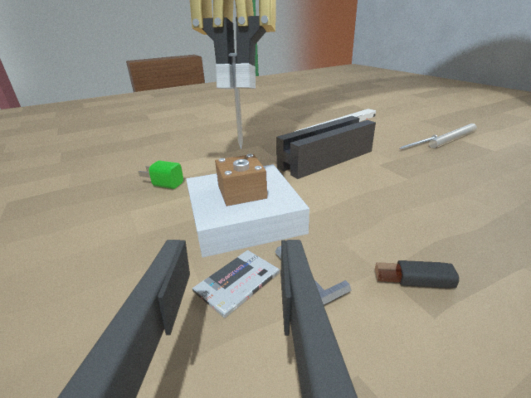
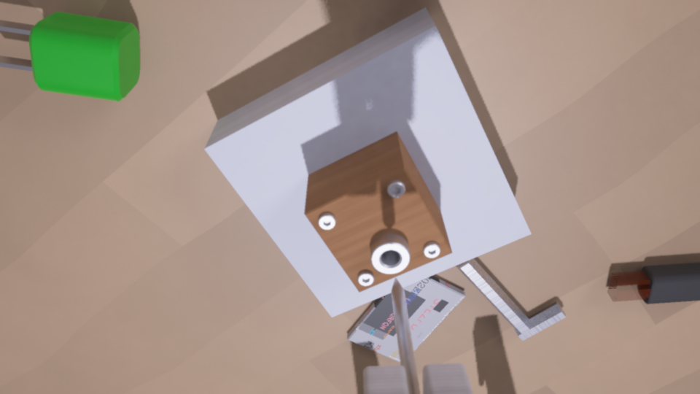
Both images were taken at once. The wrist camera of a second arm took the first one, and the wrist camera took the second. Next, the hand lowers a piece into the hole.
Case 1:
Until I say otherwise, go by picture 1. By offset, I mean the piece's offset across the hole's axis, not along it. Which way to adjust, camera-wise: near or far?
Near.
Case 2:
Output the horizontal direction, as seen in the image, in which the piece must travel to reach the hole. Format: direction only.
left
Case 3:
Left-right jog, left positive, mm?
1 mm
